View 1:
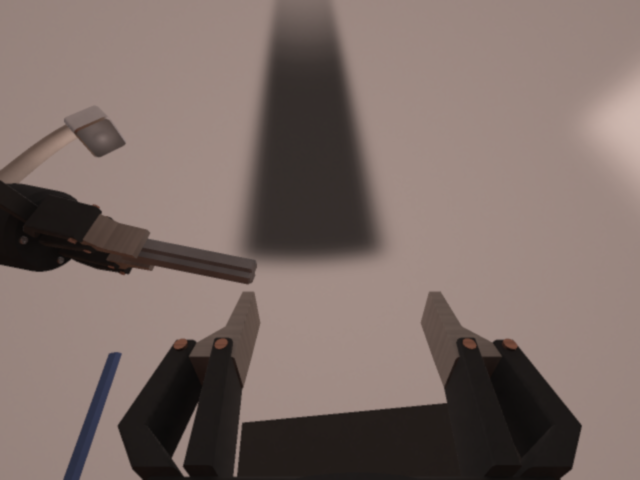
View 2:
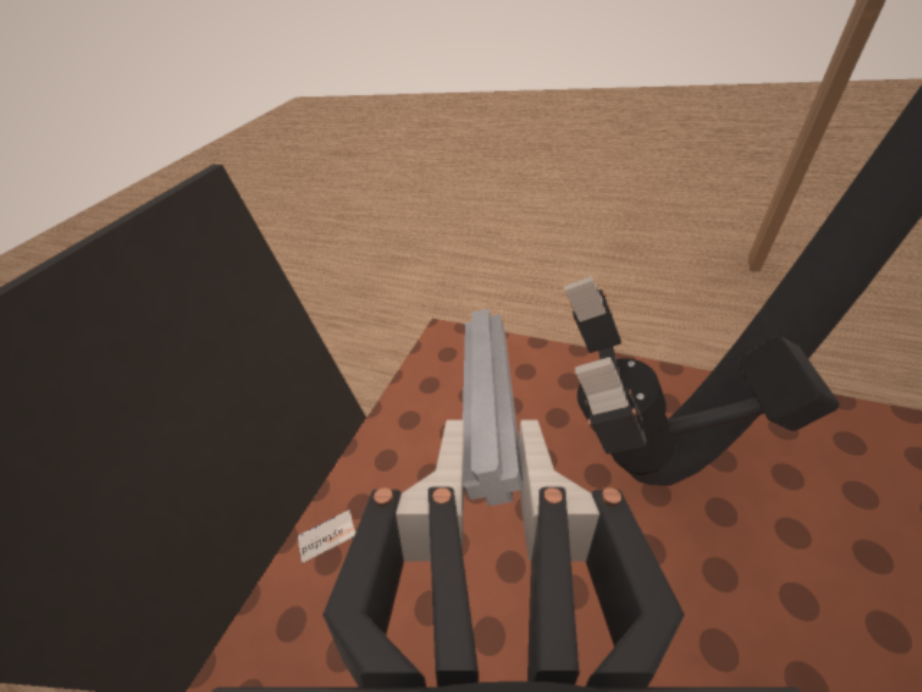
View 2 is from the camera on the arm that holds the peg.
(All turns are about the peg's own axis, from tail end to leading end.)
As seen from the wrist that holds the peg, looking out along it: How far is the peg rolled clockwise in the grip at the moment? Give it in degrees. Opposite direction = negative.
-17
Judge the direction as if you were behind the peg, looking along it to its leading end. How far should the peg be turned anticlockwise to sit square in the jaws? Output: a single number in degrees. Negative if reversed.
-17
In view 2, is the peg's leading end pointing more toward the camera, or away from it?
away
